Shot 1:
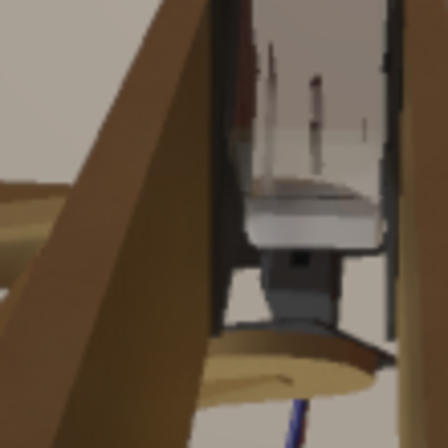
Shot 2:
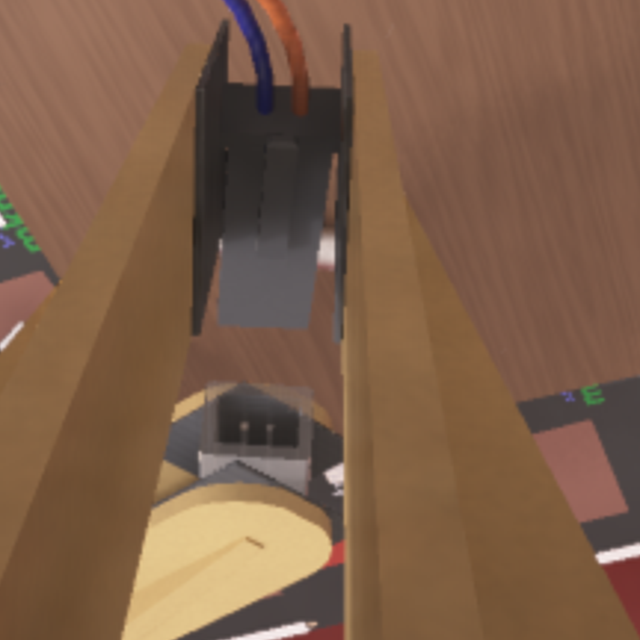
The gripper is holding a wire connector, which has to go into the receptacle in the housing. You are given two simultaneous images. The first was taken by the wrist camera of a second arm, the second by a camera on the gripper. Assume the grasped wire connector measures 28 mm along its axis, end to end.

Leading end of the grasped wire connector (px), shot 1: [302, 238]
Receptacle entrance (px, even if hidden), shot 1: [318, 155]
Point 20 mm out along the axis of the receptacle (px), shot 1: [324, 227]
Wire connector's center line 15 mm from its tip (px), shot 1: [307, 272]
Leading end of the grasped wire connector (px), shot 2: [262, 305]
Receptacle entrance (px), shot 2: [257, 419]
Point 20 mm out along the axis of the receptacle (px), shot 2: [261, 315]
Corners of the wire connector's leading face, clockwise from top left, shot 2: [219, 281], [306, 284], [307, 330], [217, 327]
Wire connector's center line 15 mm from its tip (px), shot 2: [272, 208]
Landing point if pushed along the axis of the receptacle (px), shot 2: [257, 435]
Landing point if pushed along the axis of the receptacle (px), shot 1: [292, 152]
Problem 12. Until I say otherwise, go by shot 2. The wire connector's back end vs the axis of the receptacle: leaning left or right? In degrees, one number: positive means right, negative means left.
+2.2
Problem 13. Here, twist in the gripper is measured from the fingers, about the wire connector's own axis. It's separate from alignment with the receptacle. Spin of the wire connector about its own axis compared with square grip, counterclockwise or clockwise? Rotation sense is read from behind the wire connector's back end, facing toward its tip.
Counterclockwise
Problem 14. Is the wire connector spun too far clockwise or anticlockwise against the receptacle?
anticlockwise
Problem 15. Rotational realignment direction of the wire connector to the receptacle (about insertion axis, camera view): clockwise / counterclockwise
clockwise
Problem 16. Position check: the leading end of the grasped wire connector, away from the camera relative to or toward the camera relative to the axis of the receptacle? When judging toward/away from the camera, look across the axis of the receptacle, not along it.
Toward
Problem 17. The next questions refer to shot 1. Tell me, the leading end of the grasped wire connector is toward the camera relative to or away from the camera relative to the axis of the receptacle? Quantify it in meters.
0.0004 m away
